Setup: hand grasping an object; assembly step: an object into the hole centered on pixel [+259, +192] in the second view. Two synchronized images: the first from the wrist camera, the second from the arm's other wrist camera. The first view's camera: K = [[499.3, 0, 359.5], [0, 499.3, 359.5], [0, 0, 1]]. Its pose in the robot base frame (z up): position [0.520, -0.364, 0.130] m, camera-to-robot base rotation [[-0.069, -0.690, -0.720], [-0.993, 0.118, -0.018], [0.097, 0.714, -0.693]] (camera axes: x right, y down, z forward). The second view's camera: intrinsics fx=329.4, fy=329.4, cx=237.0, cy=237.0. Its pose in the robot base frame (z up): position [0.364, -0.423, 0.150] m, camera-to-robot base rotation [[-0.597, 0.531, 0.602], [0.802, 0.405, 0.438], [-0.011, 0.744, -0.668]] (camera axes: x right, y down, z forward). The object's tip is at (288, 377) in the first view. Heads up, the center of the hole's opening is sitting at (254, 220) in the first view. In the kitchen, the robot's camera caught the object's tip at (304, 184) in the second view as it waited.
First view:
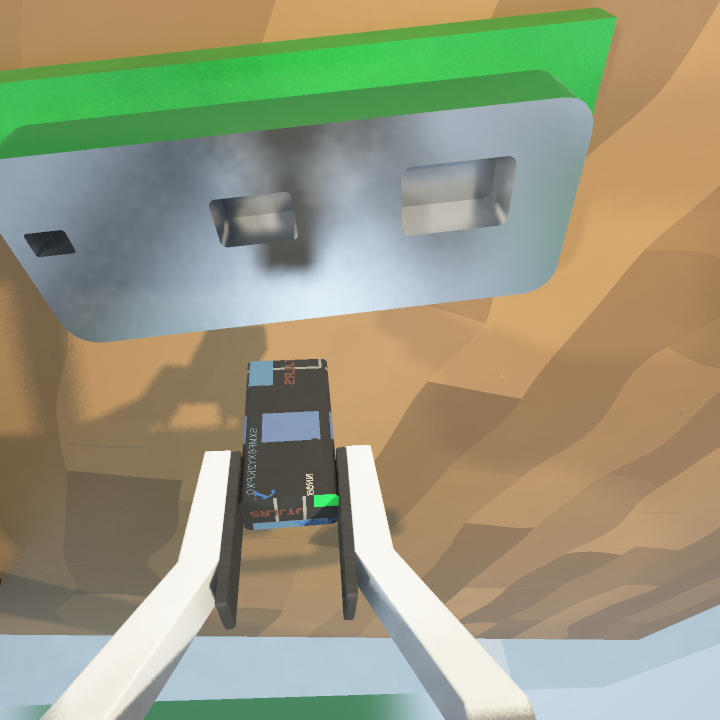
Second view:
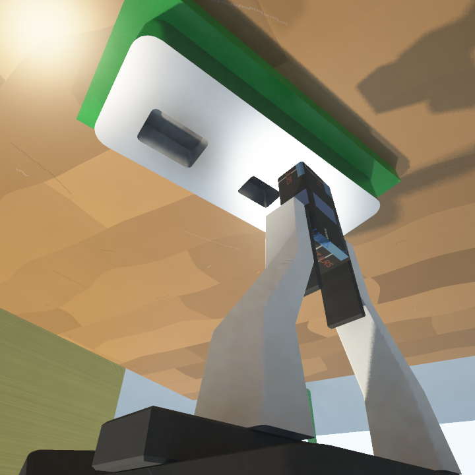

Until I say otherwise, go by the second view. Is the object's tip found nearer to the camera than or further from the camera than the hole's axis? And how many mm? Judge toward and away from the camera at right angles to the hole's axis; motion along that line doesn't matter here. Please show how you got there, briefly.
The second view: tip at (304, 184), hole at (259, 192)
The first view: tip at (288, 377), hole at (254, 220)
Let g be the gap along the axis, d the offset away from the second view's camera, and s the offset to the right in the second view
s ≈ 21.6 mm
In the second view it looks -2.5 mm out along the axis: 0.65 g + 0.76 d - 0.07 s = -2.5
In the first view it looks 39.8 mm out along the axis: 0.51 g - 0.38 d + 0.78 s = 39.8
Solving: g = 26.9 mm, d = -24.3 mm
Final answer: nearer, 24.3 mm
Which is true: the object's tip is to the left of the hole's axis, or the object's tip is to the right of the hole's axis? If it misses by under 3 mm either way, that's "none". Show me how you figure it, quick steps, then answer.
Tip at (304, 184), hole at (259, 192)
Gap along the axis ≈ 27.3 mm
Pushed straight in, it lands at (297, 148)
Its miss has a component of 41.9 px to the right
Scale that way ≈ 1.94 px/mm
Offset = 41.9 / 1.94 = 21.6 mm
Final answer: right
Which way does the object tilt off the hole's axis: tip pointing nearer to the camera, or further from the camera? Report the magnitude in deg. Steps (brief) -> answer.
Tip at (304, 184)
30 mm back along its center line: (314, 234)
If it were straight, that would be at (314, 235)
The difference has a component of 1.0 px nearer to the camera
At about 1.79 px/mm, that's 1.0 / 1.79 = 0.6 mm
Its rear end leans asin(0.6 / 30) = 1° that way, so its tip points further from the camera
Final answer: further, 1°
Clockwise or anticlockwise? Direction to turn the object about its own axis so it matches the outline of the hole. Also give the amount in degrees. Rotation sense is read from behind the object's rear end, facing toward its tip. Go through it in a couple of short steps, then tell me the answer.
Across its tip, its midline runs from (291, 193) to (317, 174)
Matched to the hole, that would run from (292, 194) to (315, 173)
So it's rolled about 7° clockwise
Final answer: anticlockwise, 7°
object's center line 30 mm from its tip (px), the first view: (290, 473)
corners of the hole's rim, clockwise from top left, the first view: (207, 200), (290, 191), (299, 239), (222, 248)
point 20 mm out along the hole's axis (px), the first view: (250, 264)
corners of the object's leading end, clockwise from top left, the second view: (276, 179), (301, 159), (331, 188), (305, 205)
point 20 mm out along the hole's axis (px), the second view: (261, 218)
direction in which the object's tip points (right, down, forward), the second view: [0.01, -0.73, 0.68]
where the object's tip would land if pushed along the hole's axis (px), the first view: (288, 312)
